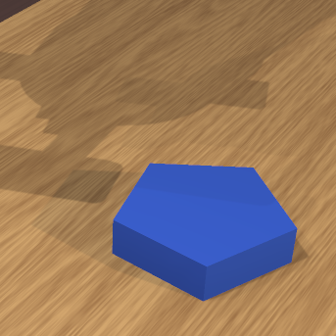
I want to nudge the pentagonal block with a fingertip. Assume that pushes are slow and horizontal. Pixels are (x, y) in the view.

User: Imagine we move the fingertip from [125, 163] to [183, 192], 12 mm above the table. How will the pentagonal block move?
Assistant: It slides, and turns clockwise by about 5° (seen from above).

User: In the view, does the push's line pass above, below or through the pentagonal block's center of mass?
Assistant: Above it

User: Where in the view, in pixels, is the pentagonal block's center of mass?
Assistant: [201, 223]

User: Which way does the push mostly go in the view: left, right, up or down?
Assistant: right
